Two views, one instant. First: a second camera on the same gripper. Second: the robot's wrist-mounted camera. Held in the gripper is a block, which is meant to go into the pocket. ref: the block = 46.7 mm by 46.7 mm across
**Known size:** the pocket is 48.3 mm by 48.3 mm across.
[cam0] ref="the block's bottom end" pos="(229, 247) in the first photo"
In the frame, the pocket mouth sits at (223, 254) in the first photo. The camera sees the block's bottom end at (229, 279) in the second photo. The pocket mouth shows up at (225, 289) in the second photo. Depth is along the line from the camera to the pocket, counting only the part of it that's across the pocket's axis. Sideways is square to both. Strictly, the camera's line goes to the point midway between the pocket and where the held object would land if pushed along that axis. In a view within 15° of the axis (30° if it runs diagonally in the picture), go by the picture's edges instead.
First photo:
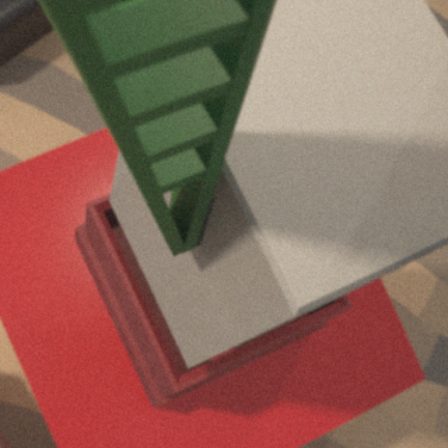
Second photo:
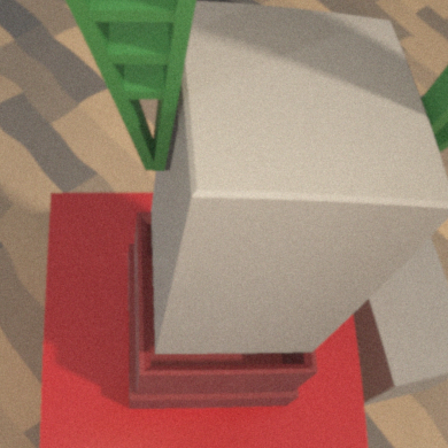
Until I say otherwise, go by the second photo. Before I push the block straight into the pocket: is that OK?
Yes. It's lined up and straight, so guide it straight in.
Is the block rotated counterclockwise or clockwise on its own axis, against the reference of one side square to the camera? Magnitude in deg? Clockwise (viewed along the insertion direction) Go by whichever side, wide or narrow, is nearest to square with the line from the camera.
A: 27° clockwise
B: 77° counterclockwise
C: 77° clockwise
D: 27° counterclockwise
D
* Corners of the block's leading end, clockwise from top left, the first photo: (113, 203), (265, 142), (340, 293), (189, 364)
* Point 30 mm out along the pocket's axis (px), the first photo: (252, 223)
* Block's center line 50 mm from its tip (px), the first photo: (287, 184)
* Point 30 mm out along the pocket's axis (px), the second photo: (245, 245)
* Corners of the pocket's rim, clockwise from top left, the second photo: (147, 220), (289, 223), (306, 362), (150, 364)
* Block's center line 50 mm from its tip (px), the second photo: (268, 191)
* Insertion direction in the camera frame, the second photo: [0.00, 0.36, 0.93]
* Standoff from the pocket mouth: 7.4 mm
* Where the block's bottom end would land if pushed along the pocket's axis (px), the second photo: (225, 289)
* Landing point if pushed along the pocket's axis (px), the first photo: (223, 254)
